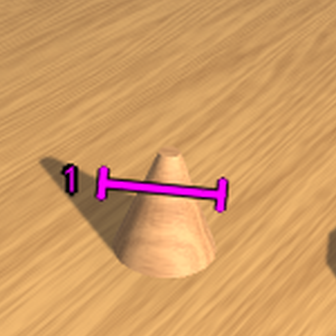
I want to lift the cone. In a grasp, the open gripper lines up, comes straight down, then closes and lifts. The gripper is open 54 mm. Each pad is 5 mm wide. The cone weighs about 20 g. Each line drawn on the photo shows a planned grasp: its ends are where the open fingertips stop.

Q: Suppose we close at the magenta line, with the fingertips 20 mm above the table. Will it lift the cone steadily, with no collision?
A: No.
